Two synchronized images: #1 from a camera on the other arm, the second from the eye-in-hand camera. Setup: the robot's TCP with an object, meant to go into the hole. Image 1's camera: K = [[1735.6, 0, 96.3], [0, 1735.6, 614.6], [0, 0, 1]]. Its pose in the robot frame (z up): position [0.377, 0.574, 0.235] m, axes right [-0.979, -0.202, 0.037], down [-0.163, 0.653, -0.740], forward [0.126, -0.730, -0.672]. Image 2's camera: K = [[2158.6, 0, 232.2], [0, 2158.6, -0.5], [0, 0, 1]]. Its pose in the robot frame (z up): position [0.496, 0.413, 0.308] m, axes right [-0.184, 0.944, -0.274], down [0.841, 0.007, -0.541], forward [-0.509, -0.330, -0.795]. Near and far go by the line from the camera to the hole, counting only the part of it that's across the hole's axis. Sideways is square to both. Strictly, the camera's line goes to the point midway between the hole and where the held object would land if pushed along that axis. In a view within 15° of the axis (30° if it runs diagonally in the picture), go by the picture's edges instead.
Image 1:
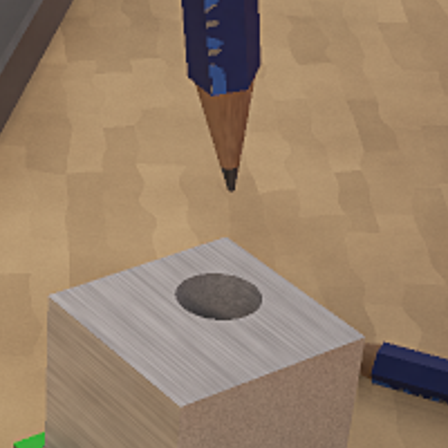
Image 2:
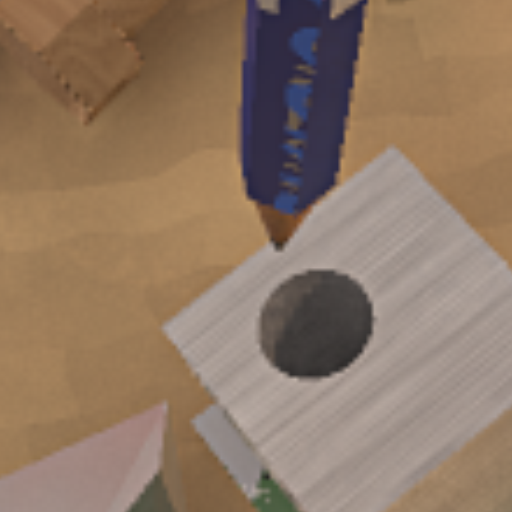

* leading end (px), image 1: [231, 189]
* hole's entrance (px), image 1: [218, 296]
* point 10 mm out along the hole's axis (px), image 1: [224, 239]
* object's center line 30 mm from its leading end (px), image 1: [221, 27]
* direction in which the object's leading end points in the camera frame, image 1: [0.11, 0.51, 0.85]
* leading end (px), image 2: [278, 246]
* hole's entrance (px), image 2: [315, 323]
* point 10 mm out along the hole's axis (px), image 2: [292, 285]
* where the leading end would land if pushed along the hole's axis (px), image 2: [321, 320]
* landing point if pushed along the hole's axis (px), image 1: [220, 298]

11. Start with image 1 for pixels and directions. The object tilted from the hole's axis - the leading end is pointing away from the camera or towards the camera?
away

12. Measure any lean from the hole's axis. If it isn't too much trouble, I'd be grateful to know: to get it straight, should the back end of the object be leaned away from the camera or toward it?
Away

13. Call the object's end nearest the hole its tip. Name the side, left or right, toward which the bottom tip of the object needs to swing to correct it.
left

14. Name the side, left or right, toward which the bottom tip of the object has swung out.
right
